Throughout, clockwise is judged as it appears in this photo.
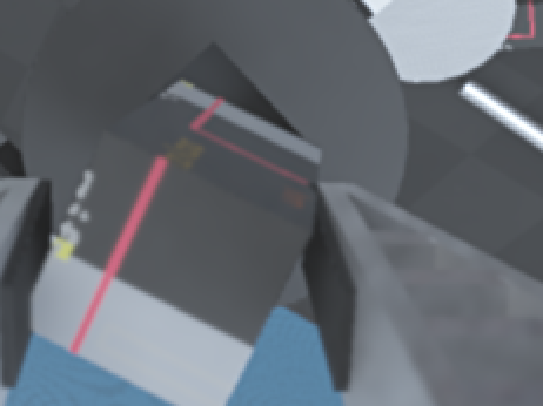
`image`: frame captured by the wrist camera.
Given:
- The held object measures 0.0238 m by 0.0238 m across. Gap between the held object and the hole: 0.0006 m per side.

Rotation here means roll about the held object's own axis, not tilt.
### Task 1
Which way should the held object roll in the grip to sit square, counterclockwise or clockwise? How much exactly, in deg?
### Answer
Counterclockwise, 24°

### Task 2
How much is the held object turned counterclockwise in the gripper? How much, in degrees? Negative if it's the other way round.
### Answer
-24
